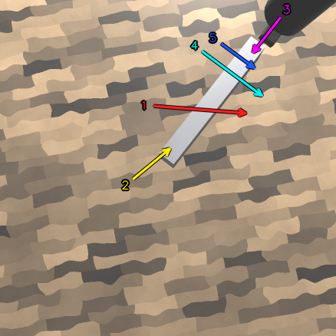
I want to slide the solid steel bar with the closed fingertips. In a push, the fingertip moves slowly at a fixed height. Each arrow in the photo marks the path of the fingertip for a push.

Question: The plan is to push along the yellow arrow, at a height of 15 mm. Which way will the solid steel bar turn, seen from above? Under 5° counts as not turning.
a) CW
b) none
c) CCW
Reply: b
